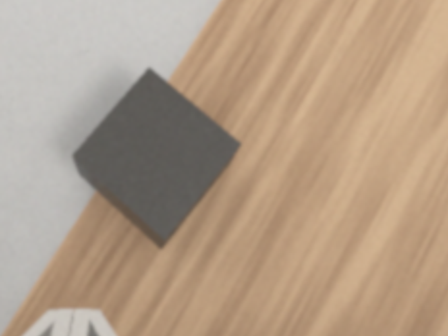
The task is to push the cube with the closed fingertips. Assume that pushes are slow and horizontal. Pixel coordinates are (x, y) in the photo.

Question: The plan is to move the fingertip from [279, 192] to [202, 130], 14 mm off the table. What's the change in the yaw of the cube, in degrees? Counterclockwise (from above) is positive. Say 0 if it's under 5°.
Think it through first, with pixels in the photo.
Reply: In the photo, it goes mostly left.
The center of mass is at [155, 160].
The push's line passes above the center of mass.
Pushing left, above the center of mass, turns it counterclockwise.
Answer: 24
